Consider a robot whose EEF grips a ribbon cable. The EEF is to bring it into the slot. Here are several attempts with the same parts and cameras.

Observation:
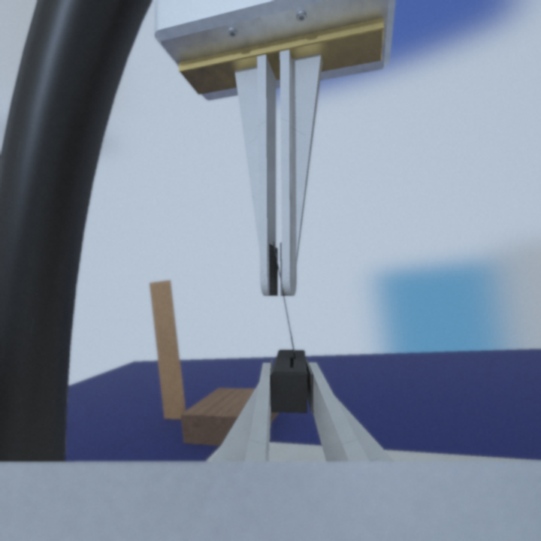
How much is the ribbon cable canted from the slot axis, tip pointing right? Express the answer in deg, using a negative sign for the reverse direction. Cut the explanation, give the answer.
10.0
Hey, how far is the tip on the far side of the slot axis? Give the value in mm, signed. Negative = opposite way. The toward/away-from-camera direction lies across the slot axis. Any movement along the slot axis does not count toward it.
13.6
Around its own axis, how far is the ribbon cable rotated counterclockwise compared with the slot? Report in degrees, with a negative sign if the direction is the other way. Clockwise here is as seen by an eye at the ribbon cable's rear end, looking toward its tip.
2.3
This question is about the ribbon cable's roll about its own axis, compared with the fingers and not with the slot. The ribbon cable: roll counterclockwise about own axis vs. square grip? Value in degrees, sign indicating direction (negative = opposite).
13.3
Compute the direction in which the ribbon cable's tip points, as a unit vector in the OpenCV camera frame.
[0.18, 0.98, -0.04]

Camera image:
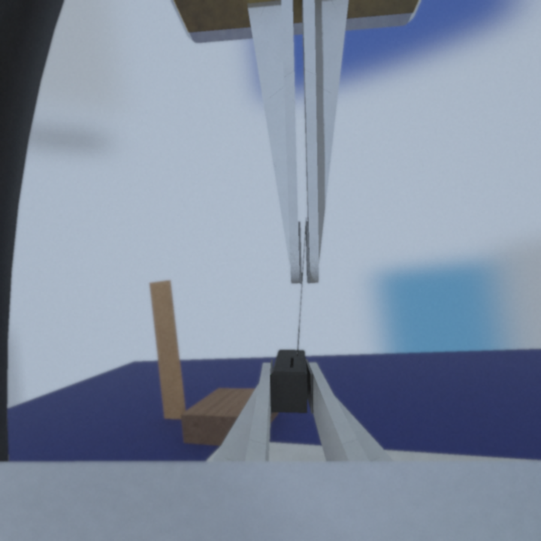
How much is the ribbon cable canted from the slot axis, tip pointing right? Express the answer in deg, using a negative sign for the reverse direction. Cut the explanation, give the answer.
-4.3
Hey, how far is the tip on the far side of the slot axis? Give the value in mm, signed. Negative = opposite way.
-9.8
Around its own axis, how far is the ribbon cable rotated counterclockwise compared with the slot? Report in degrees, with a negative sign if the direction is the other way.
0.0
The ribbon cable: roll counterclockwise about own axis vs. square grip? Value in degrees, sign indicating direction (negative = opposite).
0.2
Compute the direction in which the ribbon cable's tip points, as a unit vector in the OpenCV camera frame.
[-0.07, 0.99, -0.08]

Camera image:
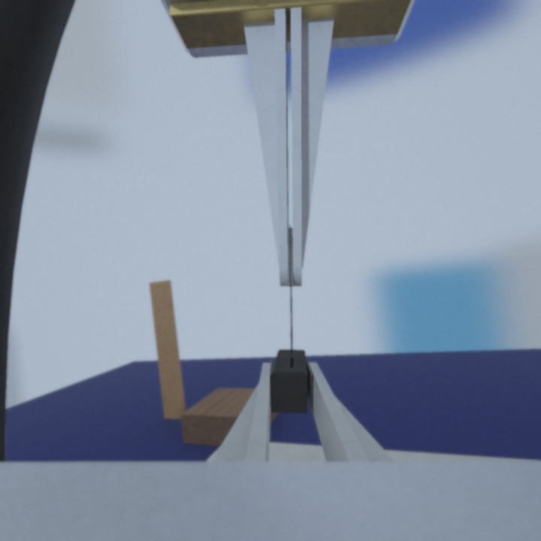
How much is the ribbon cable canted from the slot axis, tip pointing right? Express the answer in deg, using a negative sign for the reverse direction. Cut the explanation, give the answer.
0.0
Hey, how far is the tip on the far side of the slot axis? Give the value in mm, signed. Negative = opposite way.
0.0
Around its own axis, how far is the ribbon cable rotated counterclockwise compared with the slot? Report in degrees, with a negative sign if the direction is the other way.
0.0
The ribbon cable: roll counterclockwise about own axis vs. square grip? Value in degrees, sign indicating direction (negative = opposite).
0.0
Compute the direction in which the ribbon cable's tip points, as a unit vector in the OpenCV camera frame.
[0.01, 1.00, -0.03]

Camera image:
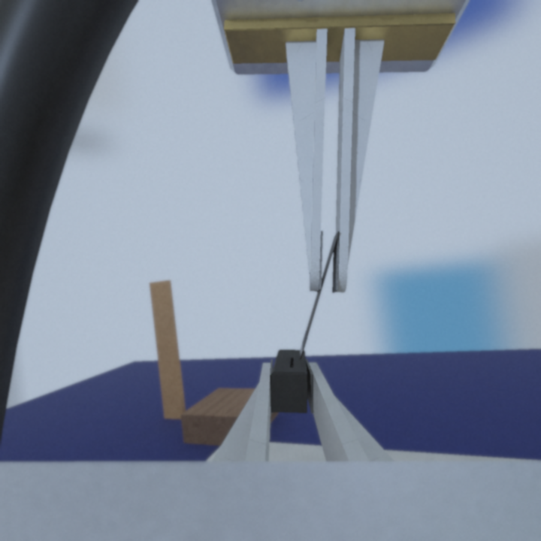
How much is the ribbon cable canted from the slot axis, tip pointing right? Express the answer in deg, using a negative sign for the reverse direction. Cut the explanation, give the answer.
-17.2
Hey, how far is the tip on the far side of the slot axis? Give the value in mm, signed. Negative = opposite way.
-2.4
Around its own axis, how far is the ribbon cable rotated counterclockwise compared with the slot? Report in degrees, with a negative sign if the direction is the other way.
0.0
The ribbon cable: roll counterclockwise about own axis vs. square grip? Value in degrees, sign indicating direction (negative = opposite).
0.2
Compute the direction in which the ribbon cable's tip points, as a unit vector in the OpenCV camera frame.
[-0.29, 0.96, 0.00]

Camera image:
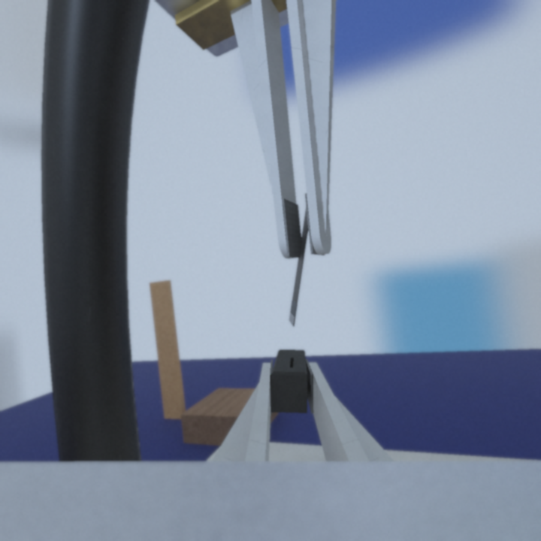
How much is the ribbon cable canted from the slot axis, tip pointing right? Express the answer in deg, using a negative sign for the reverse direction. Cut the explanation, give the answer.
-9.0
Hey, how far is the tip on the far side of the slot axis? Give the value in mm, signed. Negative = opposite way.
-3.4
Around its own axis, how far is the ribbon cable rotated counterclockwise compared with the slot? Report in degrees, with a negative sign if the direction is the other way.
7.6
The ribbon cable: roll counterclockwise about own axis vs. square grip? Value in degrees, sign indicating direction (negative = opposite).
29.9
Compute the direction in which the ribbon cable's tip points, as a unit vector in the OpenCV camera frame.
[-0.15, 0.99, -0.01]
